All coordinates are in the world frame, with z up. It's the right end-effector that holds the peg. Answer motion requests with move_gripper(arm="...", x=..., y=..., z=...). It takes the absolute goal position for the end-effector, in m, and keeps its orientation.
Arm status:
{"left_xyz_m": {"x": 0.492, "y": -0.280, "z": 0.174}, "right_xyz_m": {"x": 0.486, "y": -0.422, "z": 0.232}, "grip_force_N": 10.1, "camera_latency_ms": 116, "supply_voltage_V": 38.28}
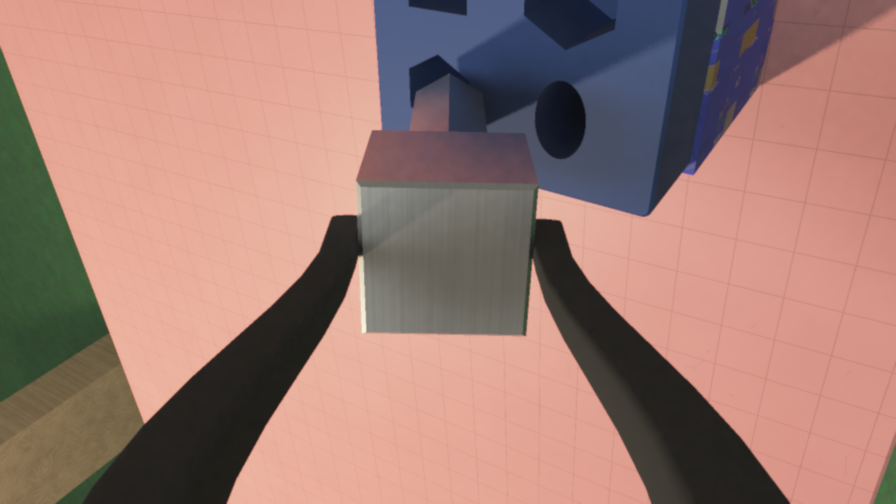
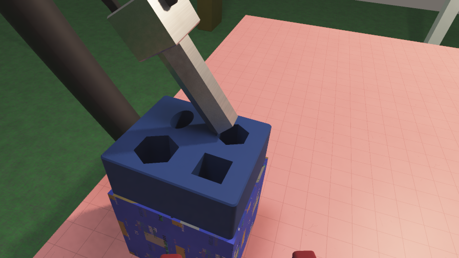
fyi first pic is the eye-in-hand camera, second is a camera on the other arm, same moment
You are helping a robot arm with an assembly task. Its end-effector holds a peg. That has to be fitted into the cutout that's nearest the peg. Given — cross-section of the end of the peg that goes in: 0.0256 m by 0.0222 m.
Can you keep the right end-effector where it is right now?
move_gripper(arm="right", x=0.486, y=-0.422, z=0.232)
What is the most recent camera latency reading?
116 ms
